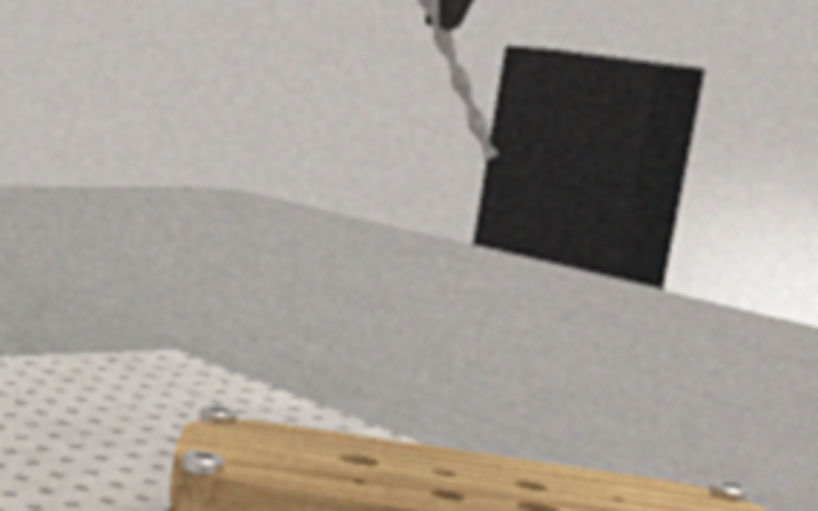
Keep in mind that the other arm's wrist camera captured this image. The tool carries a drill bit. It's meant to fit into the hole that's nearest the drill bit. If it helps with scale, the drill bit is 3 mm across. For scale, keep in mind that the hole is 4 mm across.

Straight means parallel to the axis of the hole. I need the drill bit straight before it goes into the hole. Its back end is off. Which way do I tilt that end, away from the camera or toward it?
Away from the camera.
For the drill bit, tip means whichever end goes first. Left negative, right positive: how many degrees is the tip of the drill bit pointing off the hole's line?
29.1°
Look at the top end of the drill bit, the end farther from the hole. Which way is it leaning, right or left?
Left
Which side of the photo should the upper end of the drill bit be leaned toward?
The right.
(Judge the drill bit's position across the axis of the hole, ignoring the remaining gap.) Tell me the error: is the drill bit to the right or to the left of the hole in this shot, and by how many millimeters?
To the left, 1.0 millimeters
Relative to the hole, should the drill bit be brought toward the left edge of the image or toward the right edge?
It should be brought toward the right edge.
